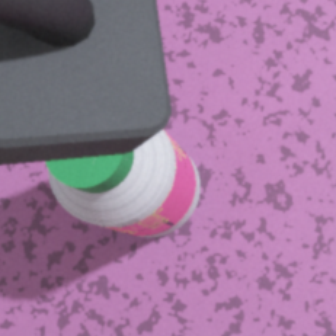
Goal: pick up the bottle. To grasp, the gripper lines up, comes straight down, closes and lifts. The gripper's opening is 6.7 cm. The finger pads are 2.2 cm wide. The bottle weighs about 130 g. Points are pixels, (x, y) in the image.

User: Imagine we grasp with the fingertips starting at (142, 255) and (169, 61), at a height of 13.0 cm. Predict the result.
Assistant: The fingers miss it, and close on air.
